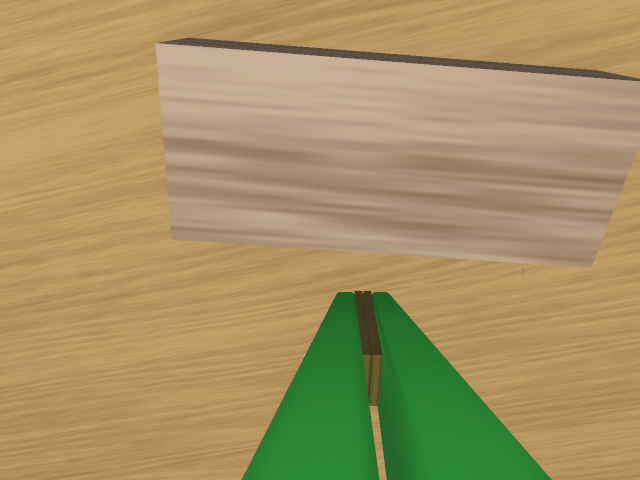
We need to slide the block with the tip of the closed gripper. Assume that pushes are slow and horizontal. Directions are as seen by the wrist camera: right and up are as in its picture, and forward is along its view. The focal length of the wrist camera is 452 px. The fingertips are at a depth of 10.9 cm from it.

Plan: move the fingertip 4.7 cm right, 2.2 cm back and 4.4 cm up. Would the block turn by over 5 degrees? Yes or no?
Yes
